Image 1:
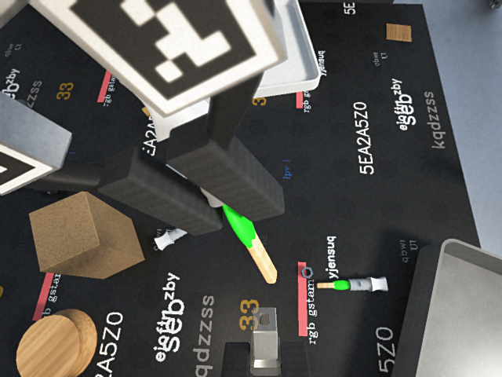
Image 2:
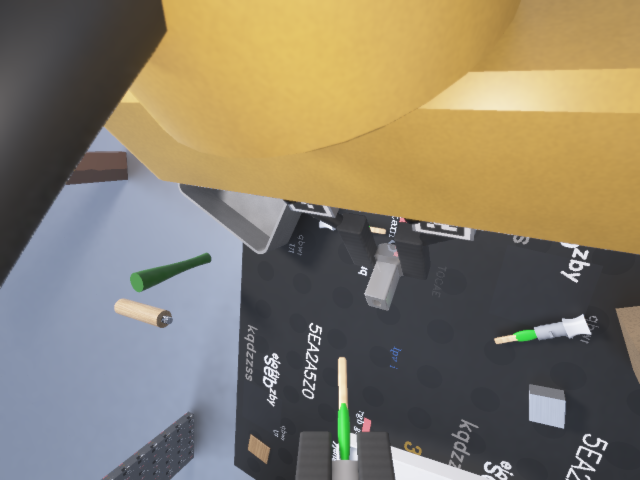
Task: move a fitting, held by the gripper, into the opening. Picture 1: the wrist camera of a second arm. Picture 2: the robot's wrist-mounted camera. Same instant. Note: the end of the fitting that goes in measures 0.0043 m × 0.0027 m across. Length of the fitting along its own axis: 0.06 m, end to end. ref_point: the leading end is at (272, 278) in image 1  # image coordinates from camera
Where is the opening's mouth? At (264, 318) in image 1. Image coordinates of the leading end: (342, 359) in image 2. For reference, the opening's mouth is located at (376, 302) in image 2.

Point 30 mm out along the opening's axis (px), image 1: (262, 250)
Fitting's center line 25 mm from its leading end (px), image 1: (233, 207)
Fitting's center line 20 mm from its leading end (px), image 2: (344, 426)
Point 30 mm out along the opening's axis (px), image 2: (348, 381)
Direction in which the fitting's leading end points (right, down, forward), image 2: [0.01, -0.82, 0.57]
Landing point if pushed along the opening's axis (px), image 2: (366, 293)
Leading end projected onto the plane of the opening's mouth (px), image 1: (273, 335)
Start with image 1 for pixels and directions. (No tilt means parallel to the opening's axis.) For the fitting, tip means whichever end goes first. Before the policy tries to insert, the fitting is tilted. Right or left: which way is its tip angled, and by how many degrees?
Right, 23 degrees
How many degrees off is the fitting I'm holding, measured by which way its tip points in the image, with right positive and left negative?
23°
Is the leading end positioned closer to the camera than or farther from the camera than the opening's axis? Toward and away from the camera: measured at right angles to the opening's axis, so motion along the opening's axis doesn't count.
Closer
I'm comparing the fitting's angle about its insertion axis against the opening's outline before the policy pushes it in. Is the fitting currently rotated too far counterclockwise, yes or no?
No.
